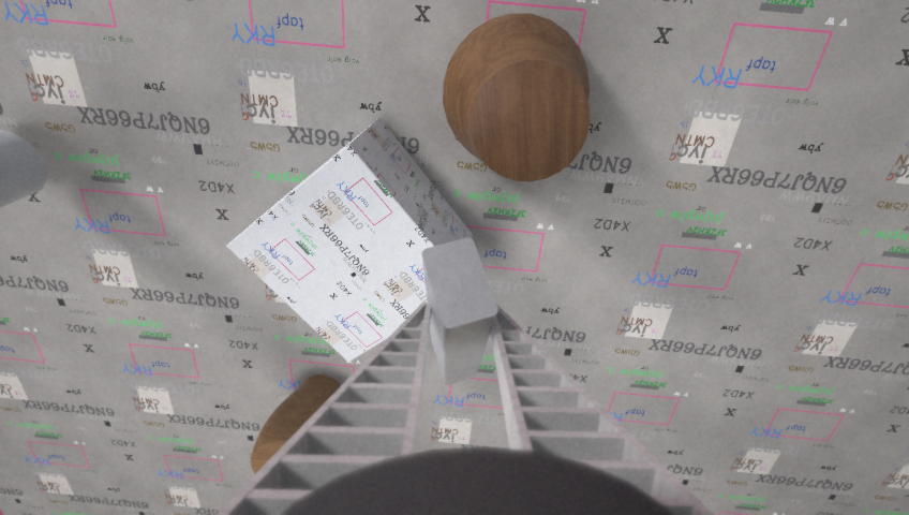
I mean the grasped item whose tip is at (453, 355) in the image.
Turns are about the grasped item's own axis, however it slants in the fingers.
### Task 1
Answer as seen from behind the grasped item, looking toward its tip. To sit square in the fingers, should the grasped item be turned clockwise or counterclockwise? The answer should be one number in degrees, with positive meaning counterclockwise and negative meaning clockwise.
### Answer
-18
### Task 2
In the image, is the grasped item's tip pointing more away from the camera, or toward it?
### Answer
away
